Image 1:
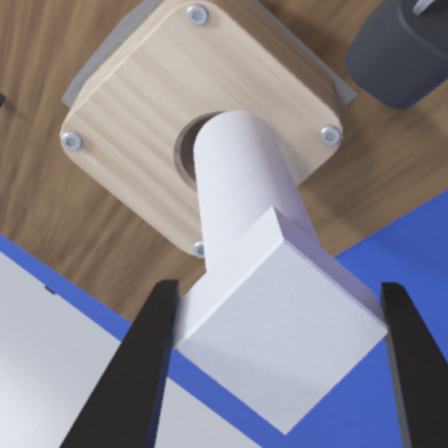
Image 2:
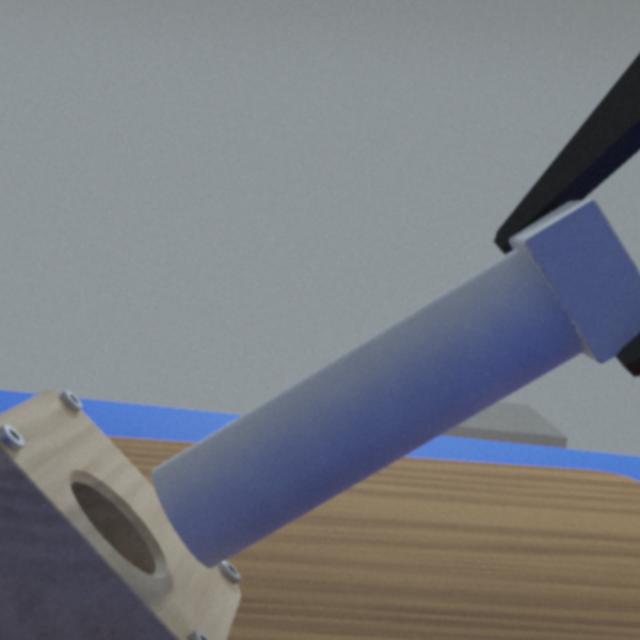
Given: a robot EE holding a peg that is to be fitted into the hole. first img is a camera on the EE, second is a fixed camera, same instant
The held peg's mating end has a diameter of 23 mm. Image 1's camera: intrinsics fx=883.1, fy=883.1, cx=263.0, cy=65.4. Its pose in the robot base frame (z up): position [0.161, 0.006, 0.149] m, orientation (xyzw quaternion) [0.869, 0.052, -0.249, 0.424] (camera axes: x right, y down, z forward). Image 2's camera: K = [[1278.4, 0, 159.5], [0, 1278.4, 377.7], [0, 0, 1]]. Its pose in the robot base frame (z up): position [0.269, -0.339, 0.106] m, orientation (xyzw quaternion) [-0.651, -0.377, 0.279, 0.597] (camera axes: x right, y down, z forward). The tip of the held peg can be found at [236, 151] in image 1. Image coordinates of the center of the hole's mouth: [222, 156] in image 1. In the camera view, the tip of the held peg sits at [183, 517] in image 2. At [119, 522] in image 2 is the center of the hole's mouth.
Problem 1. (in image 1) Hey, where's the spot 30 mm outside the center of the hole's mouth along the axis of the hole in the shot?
[214, 210]
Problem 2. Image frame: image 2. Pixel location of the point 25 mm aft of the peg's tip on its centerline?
[290, 454]
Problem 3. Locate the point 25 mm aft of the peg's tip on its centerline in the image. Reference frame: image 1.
[244, 184]
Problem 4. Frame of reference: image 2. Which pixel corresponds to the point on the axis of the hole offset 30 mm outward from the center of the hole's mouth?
[227, 423]
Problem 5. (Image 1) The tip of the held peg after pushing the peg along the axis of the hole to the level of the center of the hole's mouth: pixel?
[238, 135]
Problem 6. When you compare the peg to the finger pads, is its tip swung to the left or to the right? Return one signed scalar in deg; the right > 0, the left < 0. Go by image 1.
-8
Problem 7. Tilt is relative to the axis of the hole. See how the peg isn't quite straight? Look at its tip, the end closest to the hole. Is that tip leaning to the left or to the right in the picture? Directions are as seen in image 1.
Left
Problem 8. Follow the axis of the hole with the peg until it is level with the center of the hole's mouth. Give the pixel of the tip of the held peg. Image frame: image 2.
[147, 550]
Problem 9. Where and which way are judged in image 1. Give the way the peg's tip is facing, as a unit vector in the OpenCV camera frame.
[-0.11, -0.23, 0.97]
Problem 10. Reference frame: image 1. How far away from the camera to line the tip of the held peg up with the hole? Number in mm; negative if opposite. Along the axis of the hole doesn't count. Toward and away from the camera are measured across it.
7.3
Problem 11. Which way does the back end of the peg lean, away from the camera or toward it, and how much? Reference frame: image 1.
Toward the camera, 9 degrees.
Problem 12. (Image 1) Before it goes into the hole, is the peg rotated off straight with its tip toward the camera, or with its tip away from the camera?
It's rotated with its tip away from the camera.
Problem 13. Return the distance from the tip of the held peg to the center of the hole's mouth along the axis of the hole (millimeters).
10.1
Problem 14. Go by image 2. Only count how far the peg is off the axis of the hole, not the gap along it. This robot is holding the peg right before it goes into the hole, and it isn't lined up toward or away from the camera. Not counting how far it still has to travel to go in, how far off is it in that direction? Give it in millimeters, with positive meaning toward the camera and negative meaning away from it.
-1.9 mm
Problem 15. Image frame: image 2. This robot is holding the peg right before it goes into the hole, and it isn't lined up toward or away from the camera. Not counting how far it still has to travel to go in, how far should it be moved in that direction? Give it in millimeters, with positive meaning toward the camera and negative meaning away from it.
+1.9 mm
